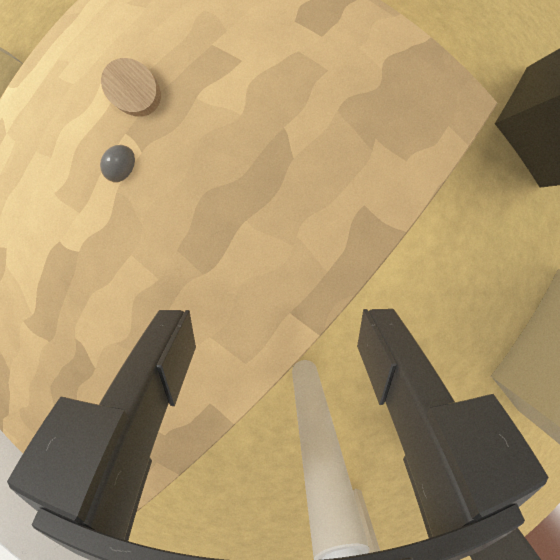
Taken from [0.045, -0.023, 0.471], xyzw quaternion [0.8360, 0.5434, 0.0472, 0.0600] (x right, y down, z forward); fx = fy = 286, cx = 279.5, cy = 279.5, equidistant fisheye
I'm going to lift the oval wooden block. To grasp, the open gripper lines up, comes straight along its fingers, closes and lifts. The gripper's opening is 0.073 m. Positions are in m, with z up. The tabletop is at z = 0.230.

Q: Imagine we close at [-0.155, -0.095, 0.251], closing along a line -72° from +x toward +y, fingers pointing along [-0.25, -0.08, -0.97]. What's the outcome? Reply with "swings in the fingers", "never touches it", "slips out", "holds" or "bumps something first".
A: never touches it
